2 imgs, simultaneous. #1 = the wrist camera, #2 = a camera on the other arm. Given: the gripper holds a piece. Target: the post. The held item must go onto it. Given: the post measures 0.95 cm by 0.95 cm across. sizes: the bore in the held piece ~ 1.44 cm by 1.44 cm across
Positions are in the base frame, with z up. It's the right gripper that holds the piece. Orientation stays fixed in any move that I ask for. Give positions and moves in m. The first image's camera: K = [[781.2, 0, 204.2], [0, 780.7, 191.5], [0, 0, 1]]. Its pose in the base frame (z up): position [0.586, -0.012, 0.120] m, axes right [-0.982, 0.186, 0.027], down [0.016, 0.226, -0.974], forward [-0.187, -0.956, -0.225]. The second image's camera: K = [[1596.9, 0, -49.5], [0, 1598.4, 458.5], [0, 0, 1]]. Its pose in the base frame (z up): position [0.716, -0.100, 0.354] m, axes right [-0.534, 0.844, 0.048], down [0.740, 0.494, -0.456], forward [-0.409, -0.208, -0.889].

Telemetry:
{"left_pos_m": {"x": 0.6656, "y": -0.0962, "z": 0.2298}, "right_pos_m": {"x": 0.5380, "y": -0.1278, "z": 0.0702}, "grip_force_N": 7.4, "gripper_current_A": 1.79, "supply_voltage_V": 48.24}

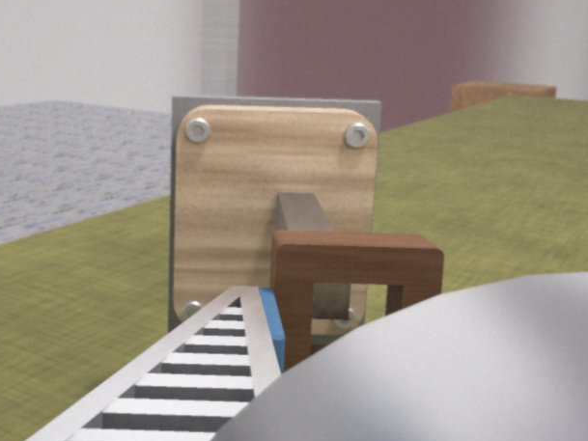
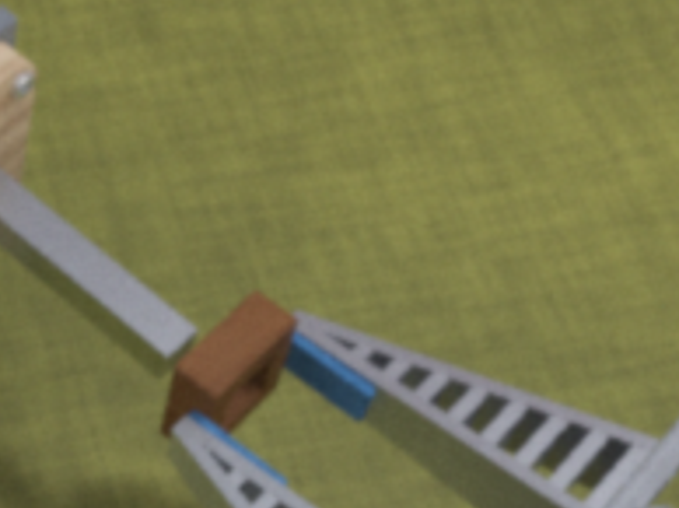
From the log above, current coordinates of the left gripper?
{"x": 0.6656, "y": -0.0962, "z": 0.2298}
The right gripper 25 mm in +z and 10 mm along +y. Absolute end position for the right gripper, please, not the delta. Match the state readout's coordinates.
{"x": 0.5380, "y": -0.1178, "z": 0.0952}
